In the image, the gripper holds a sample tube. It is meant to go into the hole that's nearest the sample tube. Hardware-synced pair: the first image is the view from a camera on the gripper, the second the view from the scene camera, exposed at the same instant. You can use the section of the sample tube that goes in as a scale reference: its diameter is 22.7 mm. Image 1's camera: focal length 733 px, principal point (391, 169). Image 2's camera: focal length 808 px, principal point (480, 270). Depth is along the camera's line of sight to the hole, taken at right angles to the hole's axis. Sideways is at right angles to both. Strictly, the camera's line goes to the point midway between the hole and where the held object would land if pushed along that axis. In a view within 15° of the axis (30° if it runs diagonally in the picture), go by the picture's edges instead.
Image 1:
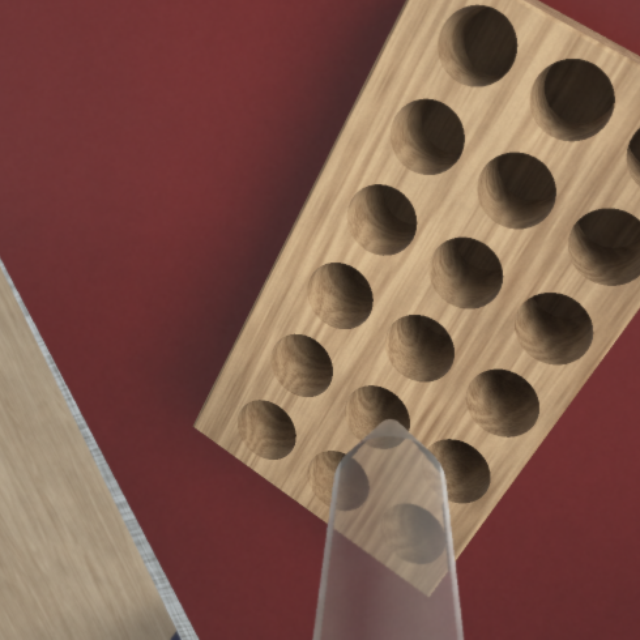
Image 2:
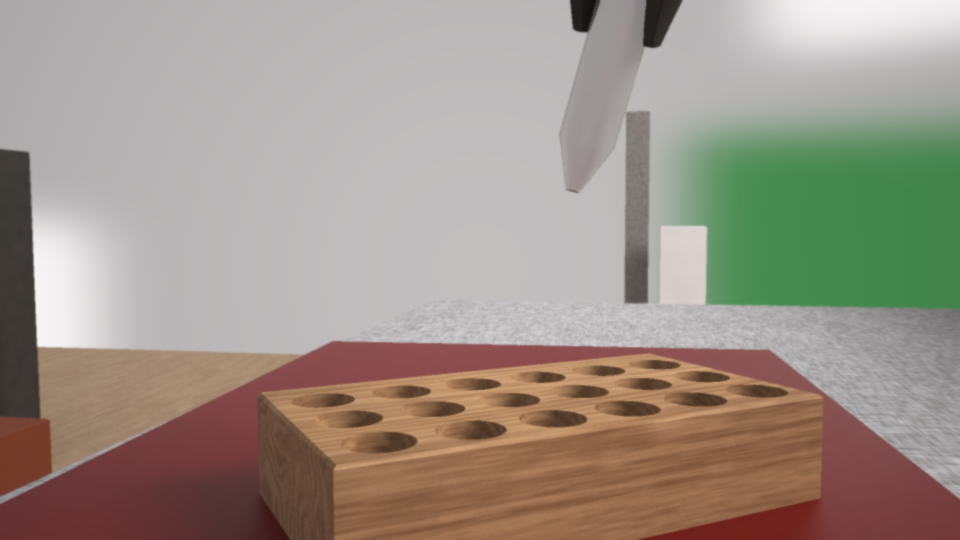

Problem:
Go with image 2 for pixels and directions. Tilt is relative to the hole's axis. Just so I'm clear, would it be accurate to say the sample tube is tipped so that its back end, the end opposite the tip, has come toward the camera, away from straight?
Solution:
Yes
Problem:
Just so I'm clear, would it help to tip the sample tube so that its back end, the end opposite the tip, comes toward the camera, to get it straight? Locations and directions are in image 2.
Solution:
No
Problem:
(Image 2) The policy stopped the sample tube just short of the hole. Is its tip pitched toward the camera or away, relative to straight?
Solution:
Its tip is pitched away from the camera.
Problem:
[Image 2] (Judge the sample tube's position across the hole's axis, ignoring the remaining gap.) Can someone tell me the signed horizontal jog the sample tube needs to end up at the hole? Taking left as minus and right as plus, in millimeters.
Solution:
+3.0 mm
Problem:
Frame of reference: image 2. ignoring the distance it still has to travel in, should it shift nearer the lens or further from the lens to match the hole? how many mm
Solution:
further from the lens, 7.6 mm
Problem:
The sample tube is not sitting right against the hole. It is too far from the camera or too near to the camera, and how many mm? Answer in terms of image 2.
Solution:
Too near to the camera, by 7.6 mm.
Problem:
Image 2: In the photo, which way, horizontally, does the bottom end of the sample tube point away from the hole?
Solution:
Left
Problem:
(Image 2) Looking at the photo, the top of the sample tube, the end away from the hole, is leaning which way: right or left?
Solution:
right
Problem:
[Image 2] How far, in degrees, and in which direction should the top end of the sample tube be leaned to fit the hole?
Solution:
16° to the left
